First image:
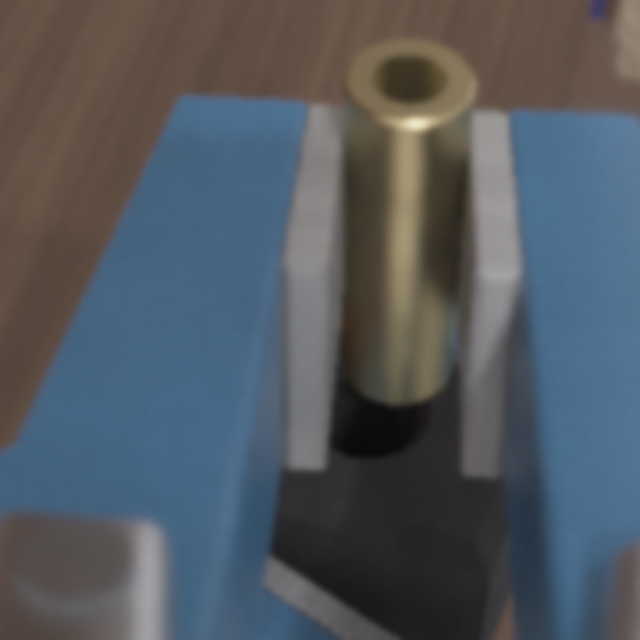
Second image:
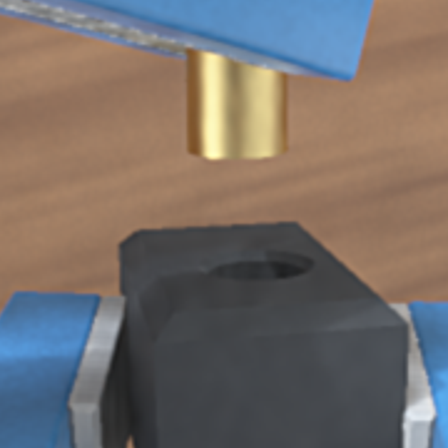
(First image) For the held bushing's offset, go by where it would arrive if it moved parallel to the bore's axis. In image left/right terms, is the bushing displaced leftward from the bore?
No
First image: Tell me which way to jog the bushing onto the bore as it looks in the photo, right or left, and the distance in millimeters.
Left, 2.0 millimeters
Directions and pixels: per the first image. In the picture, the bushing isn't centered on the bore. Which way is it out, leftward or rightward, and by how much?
Rightward, 2.0 mm
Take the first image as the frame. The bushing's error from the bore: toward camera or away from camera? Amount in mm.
Toward camera, 2.8 mm.
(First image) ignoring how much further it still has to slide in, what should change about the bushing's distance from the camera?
make it farther
